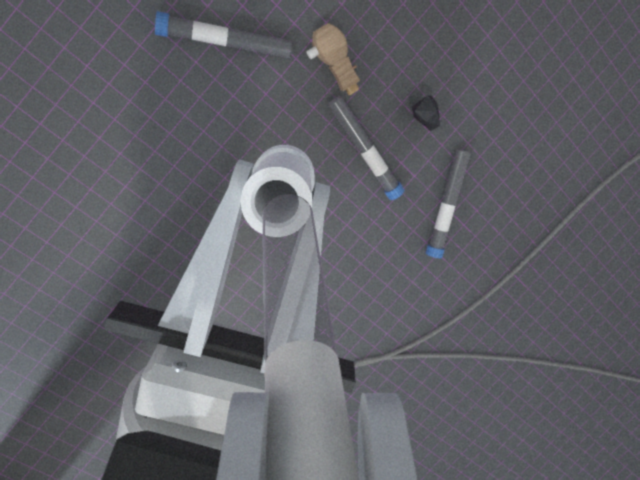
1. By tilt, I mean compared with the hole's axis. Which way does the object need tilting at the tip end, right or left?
Right
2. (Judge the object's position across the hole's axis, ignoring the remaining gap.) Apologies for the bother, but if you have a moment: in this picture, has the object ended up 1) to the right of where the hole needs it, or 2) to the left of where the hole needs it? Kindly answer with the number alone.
1
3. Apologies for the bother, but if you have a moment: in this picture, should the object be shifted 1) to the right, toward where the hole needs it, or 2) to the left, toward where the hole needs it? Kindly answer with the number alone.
2
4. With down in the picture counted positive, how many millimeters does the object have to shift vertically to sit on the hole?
2.6 mm
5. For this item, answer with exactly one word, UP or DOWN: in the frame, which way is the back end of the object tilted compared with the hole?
DOWN
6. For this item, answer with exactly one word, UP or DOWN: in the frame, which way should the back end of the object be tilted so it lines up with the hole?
UP
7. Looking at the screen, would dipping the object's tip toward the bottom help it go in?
Yes
